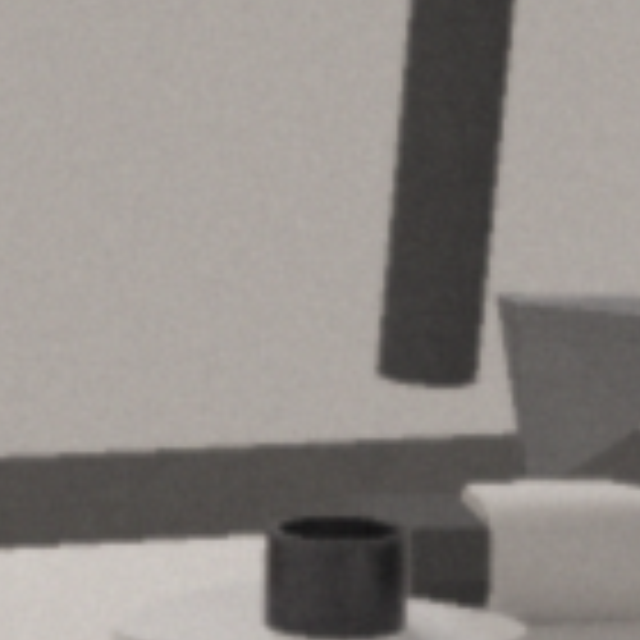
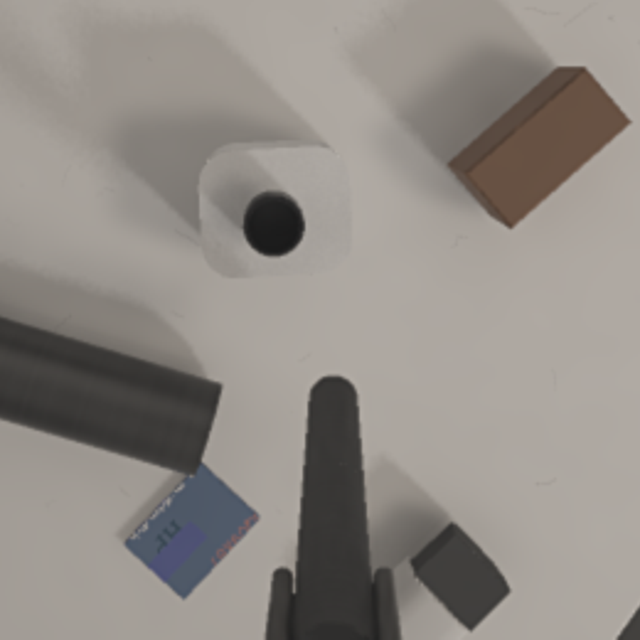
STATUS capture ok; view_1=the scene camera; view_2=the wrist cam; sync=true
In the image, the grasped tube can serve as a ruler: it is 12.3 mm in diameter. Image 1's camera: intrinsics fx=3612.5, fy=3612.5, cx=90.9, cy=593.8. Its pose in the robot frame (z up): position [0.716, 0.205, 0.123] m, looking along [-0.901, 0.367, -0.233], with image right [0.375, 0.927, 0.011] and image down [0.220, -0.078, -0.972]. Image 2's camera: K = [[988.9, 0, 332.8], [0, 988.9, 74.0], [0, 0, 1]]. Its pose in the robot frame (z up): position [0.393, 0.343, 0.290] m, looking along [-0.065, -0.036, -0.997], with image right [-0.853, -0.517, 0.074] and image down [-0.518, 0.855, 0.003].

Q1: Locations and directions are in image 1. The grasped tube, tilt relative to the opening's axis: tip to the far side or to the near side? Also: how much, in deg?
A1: 2 degrees to the far side

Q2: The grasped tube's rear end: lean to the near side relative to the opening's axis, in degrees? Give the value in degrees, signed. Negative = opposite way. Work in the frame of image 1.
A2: +2

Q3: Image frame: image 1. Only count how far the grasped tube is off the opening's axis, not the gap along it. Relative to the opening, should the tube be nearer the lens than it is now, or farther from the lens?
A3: Nearer

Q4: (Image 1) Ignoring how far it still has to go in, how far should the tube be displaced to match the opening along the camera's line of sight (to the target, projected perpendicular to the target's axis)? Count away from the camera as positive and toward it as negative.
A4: -42.7 mm

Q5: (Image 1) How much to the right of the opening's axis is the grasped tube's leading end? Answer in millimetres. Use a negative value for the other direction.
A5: +9.6

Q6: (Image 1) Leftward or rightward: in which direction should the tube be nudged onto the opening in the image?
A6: Leftward

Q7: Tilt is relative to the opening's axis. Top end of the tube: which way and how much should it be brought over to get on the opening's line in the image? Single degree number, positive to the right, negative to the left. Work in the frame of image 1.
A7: -3°

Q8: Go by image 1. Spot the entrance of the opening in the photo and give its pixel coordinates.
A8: (337, 528)

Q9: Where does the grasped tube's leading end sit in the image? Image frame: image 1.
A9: (426, 376)

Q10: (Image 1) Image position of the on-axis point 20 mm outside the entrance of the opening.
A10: (342, 347)

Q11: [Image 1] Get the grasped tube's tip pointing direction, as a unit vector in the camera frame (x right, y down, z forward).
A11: [-0.07, 0.96, 0.28]

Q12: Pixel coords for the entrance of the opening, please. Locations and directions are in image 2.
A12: (274, 226)

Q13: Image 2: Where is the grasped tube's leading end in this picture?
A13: (333, 399)

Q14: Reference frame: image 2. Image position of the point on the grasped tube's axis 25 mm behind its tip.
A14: (333, 436)

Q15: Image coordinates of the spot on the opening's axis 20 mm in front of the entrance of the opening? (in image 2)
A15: (275, 239)

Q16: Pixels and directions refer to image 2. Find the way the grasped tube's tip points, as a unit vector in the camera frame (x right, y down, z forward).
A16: [0.00, 0.00, 1.00]

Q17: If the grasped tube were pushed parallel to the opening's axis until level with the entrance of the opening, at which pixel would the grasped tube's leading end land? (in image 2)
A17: (330, 387)

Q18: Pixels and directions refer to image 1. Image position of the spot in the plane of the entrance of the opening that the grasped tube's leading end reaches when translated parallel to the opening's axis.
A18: (423, 455)
